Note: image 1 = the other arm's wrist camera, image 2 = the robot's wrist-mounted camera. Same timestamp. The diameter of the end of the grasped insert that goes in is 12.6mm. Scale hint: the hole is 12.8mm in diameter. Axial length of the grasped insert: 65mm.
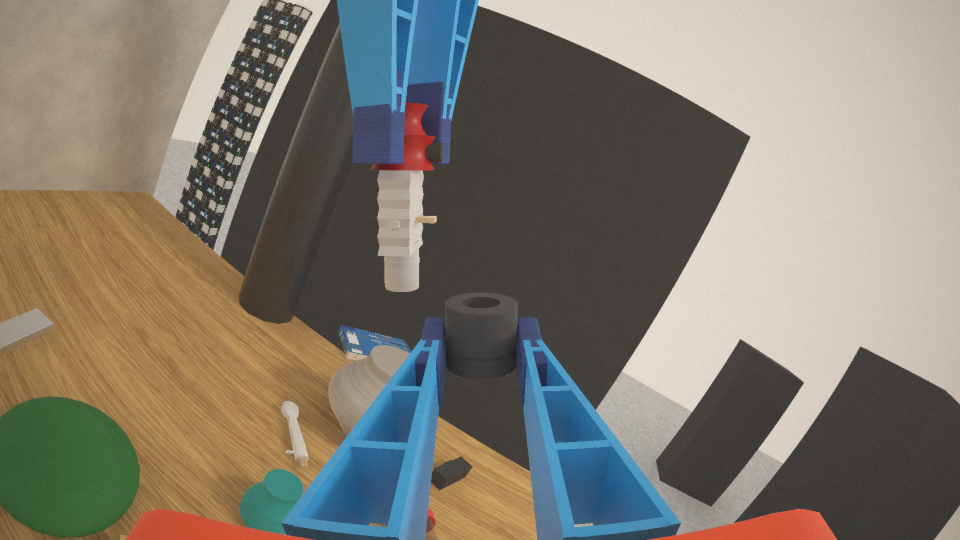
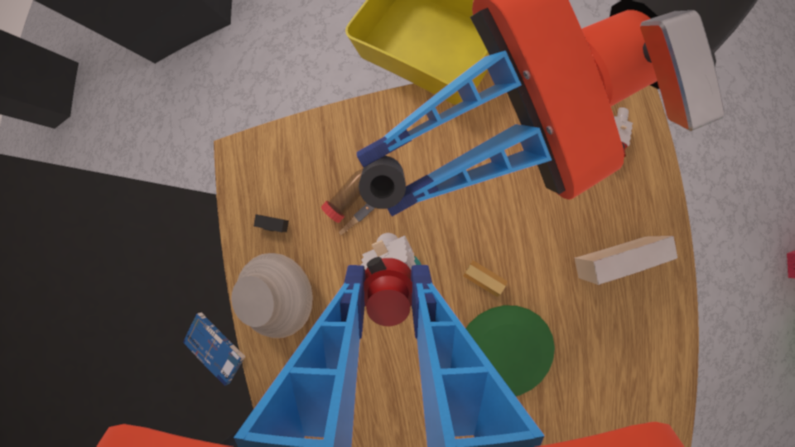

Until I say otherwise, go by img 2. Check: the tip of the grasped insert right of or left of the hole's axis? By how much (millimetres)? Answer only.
right, 4 mm

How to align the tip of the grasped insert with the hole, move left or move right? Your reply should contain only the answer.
left

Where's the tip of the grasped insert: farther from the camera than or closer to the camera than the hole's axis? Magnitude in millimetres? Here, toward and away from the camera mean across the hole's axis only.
farther, 31 mm

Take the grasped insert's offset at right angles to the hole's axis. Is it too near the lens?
No

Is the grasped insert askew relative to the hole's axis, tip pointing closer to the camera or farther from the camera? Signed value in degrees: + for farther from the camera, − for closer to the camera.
+2

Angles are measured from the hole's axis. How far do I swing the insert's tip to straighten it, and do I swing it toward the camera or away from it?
2°, toward the camera
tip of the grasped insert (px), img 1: [401, 287]
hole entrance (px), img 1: [481, 302]
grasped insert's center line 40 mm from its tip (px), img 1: [402, 176]
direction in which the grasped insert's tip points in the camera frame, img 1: [-0.04, 0.97, 0.24]
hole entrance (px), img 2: [382, 187]
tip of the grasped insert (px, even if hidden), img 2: [388, 243]
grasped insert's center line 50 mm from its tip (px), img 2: [388, 289]
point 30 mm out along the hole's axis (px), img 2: [381, 206]
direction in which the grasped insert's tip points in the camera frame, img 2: [-0.03, -0.34, 0.94]
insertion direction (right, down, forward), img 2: [-0.03, -0.38, 0.93]
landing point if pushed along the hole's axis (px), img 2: [388, 242]
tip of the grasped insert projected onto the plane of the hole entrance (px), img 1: [402, 292]
